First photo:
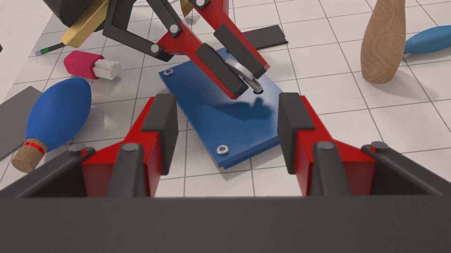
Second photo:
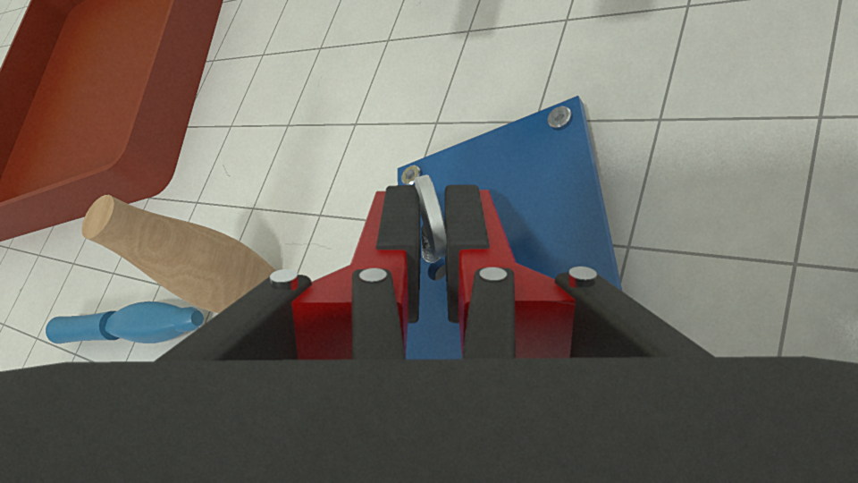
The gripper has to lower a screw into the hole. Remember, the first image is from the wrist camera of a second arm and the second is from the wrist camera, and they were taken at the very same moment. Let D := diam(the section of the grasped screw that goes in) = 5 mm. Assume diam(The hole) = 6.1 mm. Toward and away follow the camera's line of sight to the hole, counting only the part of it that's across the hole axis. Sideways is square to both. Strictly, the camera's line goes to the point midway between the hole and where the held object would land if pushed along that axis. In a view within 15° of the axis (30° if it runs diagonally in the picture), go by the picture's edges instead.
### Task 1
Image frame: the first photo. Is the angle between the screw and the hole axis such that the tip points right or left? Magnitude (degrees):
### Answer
right, 29°
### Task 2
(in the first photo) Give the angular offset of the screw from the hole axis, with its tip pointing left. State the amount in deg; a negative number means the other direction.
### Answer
-29
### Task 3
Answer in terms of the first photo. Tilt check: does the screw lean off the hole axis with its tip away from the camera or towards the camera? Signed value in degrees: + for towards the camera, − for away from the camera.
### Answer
-12
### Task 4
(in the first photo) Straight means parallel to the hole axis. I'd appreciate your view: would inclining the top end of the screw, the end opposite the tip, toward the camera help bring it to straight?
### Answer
No
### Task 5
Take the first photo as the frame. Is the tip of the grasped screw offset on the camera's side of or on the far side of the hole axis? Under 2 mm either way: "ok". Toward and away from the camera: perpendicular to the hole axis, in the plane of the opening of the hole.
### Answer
camera's side
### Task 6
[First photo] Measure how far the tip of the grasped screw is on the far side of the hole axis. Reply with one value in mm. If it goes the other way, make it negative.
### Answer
-2.6
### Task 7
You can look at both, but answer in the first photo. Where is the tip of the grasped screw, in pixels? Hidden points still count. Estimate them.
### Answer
(259,88)
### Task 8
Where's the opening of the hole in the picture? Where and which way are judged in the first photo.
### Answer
(258,91)
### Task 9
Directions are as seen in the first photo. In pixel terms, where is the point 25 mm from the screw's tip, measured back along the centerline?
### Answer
(234,65)
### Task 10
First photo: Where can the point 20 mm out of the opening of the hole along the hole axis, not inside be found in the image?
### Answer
(255,63)
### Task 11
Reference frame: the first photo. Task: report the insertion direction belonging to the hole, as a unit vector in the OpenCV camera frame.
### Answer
[0.12, 0.71, 0.69]
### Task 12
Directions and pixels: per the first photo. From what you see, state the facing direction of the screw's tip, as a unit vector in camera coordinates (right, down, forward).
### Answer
[0.58, 0.44, 0.68]
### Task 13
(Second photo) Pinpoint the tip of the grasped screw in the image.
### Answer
(431,254)
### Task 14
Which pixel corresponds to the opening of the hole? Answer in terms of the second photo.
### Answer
(437,269)
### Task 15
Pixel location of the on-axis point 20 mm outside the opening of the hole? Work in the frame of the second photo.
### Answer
(394,238)
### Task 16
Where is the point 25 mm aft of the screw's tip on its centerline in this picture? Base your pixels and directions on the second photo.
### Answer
(431,206)
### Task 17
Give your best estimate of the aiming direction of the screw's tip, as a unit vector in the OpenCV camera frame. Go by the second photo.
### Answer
[0.01, 0.44, 0.90]
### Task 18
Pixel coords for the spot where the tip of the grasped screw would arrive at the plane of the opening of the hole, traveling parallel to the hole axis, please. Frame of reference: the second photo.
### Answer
(439,259)
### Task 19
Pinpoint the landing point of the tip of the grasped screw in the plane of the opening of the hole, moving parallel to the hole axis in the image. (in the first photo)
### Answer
(259,94)
